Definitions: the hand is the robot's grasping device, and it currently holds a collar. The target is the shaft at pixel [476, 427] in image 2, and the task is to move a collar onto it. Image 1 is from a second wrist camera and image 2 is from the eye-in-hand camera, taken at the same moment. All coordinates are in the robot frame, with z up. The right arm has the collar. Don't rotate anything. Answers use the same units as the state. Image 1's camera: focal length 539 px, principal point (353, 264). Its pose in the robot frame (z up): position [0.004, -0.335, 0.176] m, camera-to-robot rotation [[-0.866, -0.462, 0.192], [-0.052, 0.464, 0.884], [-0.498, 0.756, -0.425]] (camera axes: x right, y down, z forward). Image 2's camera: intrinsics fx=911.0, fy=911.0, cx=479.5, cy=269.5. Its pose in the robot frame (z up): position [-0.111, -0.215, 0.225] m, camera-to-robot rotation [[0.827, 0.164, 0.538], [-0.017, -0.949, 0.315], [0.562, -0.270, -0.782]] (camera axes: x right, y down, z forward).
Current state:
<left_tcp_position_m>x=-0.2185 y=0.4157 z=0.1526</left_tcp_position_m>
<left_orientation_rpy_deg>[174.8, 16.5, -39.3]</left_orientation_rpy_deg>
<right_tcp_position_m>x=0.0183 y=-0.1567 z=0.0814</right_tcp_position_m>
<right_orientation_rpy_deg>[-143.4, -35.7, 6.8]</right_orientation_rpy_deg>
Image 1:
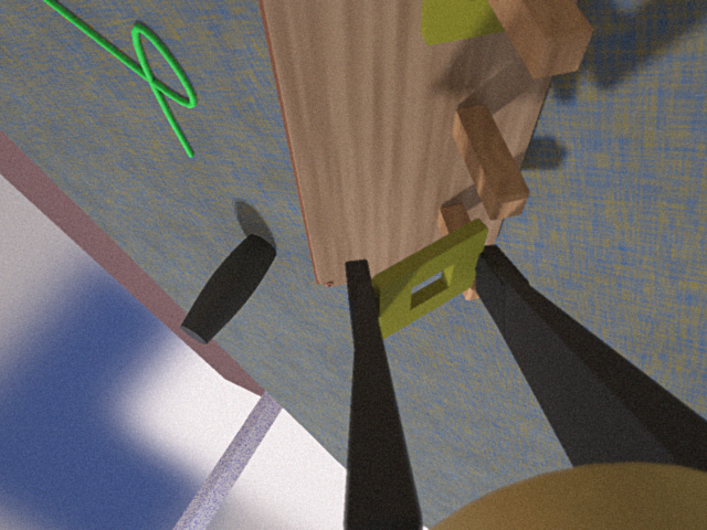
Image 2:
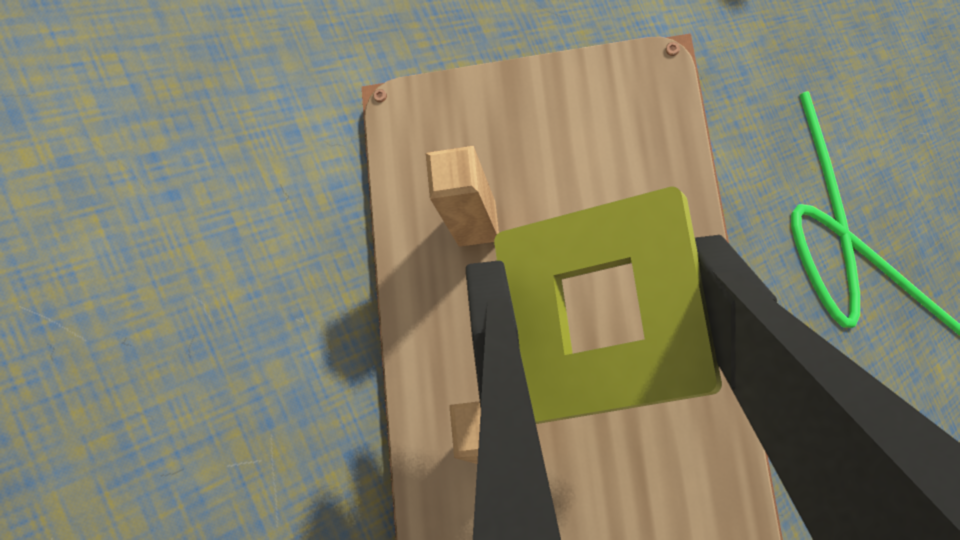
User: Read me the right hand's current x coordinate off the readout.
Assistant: 0.0183 m

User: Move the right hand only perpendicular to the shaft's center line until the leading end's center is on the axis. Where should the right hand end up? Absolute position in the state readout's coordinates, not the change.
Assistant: x=-0.0024 y=-0.1800 z=0.0603
